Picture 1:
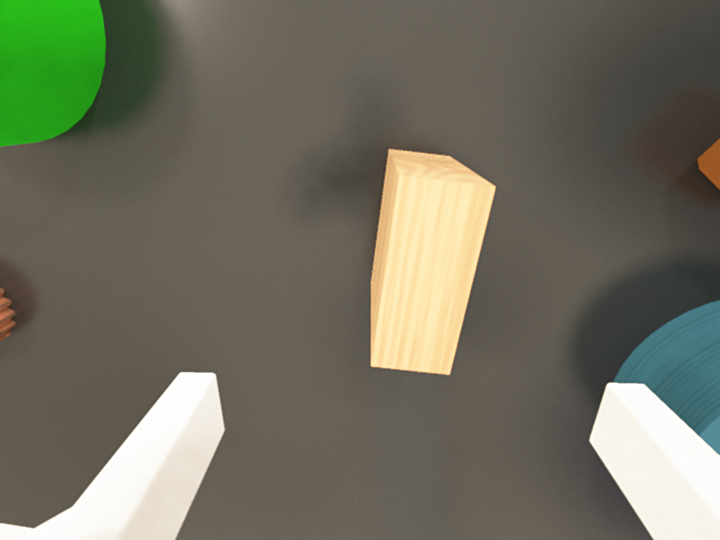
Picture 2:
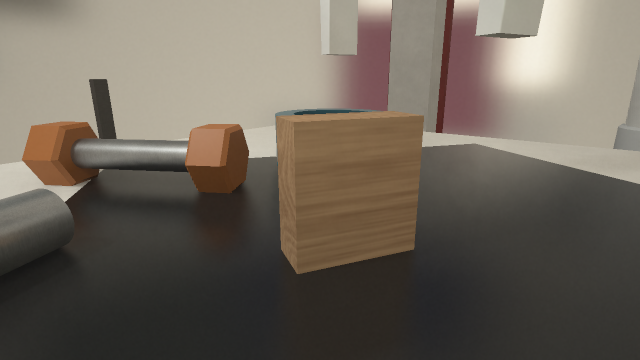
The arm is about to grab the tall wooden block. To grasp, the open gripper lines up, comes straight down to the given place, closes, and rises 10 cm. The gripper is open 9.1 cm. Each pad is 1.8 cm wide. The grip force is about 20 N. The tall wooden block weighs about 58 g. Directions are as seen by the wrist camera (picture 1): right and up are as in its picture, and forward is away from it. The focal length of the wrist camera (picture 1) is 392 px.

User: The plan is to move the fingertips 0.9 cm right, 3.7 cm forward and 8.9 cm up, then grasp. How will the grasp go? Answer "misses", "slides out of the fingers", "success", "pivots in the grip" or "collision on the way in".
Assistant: misses

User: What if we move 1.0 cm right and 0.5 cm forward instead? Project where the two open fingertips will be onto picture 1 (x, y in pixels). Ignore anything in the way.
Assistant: (267, 396) and (625, 405)

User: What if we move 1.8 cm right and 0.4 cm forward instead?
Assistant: (297, 398) and (662, 408)
